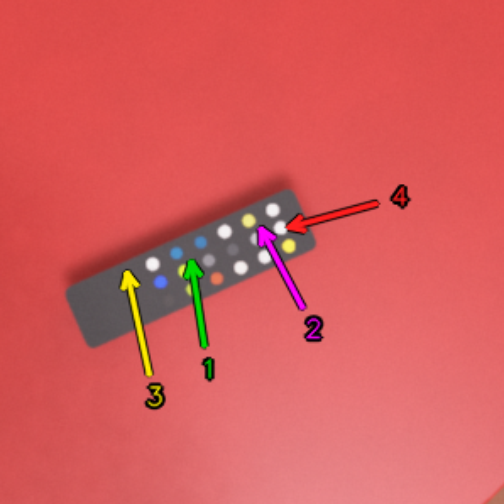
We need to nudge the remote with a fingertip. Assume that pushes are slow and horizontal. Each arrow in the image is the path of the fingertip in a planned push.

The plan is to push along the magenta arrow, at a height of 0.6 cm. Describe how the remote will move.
It slides, and turns counterclockwise by about 20° (seen from above).
